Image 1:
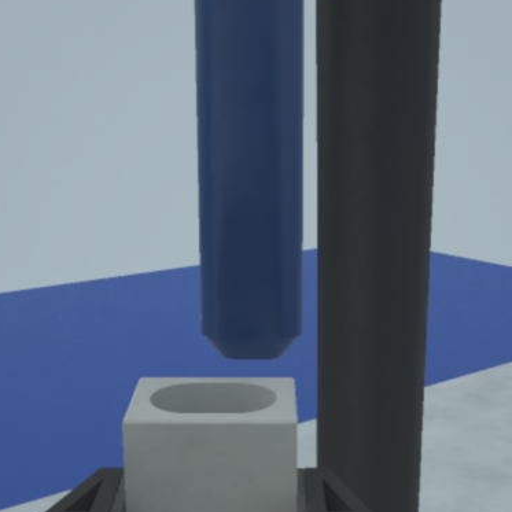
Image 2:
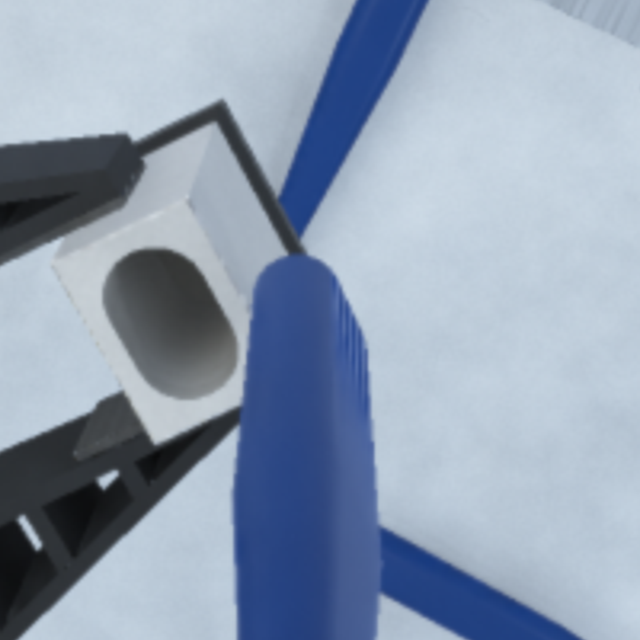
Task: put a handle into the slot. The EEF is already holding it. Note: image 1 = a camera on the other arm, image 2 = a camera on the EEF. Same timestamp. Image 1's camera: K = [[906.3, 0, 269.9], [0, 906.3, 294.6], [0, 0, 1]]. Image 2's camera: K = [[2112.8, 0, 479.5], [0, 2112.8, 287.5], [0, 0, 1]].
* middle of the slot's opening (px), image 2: (171, 324)
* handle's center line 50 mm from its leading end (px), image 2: (308, 480)
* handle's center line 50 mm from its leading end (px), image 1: (249, 36)
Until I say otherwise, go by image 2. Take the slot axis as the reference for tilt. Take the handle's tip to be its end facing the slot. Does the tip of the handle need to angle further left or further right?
Further right
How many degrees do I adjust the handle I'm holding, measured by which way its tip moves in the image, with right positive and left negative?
2°
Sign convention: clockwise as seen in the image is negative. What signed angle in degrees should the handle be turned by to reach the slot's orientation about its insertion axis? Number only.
3
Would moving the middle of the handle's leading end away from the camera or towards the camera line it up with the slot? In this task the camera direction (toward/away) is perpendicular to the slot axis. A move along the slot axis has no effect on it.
away
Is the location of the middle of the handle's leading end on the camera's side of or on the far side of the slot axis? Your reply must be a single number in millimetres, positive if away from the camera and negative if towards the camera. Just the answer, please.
-5
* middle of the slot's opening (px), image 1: (213, 397)
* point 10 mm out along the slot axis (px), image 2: (161, 354)
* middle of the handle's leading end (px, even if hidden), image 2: (310, 313)
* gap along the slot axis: 2 mm
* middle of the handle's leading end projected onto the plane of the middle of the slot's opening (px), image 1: (251, 363)
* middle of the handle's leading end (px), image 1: (251, 354)
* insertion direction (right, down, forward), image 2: [-0.03, -0.31, 0.95]
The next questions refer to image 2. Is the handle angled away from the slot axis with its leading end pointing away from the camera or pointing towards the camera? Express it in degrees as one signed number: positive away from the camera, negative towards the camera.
2
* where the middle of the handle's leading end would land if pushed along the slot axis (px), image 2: (311, 308)
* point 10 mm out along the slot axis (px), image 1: (212, 333)
